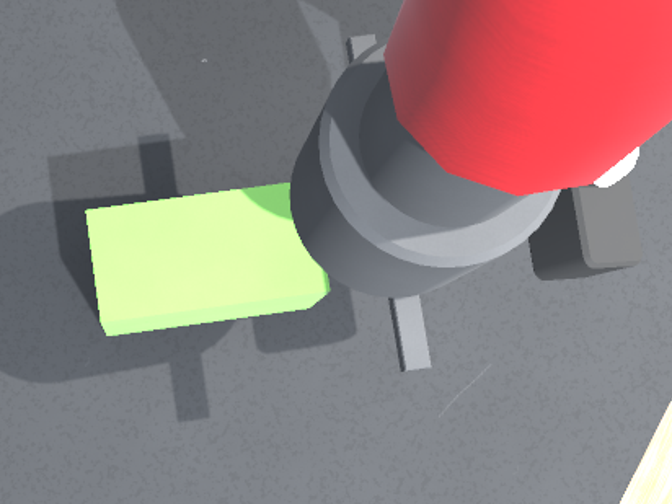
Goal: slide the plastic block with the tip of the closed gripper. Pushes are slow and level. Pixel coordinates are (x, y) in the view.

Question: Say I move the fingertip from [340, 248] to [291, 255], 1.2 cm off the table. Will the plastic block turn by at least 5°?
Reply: No.
